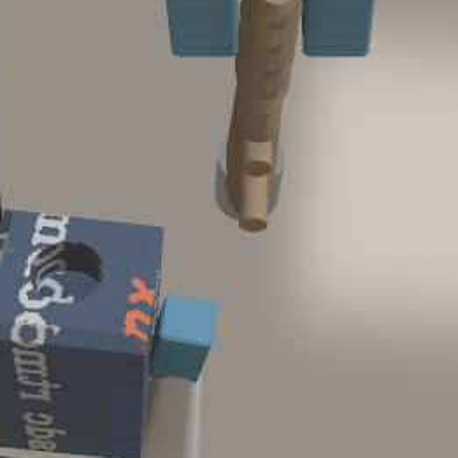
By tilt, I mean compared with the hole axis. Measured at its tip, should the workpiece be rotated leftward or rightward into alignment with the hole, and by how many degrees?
Leftward, 2°

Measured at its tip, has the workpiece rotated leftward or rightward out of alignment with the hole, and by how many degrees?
Rightward, 2°

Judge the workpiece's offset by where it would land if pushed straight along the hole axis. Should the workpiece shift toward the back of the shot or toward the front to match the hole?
Toward the front

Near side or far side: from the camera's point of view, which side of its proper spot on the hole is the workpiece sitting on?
Far side

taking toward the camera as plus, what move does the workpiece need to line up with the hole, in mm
+15.3 mm

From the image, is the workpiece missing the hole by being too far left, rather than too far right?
No

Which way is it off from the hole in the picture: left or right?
Right

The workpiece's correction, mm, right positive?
-29.5 mm

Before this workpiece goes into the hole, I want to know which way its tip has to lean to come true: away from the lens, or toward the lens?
Toward the lens

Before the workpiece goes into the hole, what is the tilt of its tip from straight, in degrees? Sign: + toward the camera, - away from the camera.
-4°
